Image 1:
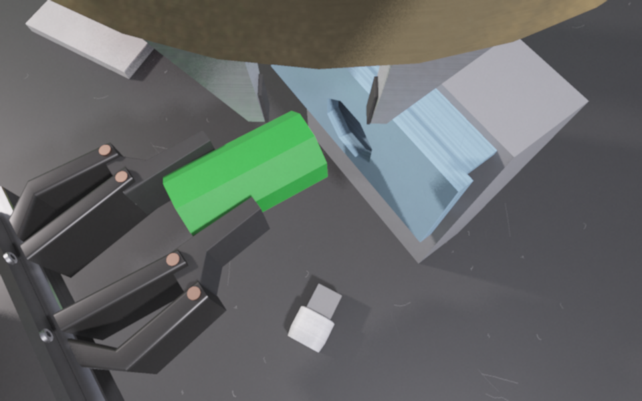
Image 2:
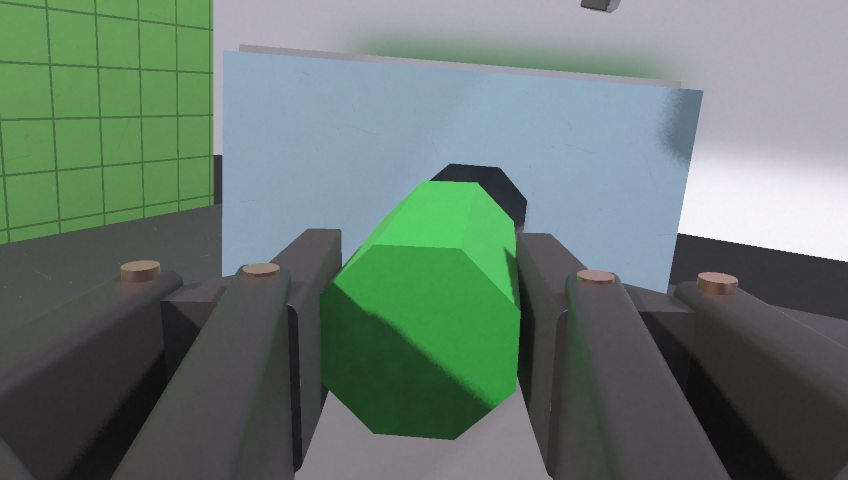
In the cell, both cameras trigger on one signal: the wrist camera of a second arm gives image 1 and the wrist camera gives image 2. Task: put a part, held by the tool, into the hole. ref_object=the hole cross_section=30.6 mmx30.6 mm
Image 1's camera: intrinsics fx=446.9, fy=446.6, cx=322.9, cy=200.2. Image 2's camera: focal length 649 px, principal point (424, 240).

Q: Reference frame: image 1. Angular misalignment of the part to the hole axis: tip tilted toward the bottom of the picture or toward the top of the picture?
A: Down
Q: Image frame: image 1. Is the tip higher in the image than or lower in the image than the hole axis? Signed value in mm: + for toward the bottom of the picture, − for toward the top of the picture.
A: -5
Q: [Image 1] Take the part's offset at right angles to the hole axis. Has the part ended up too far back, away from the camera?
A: Yes
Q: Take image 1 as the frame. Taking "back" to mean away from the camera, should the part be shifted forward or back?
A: forward
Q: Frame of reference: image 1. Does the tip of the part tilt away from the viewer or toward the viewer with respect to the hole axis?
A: Toward
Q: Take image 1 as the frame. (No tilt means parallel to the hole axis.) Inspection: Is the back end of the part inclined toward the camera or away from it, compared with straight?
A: The back end is inclined 2° away from the camera.
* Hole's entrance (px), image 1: (348, 130)
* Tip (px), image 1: (309, 143)
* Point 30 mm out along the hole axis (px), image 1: (291, 168)
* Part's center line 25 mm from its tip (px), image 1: (257, 171)
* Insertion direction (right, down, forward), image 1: [0.80, -0.56, 0.20]
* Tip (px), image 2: (448, 244)
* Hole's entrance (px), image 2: (469, 224)
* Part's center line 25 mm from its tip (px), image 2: (438, 275)
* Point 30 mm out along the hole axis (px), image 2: (476, 255)
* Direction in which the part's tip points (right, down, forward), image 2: [0.12, -0.24, 0.96]
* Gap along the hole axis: 17 mm
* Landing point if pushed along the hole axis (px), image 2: (446, 228)
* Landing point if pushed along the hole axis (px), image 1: (340, 123)
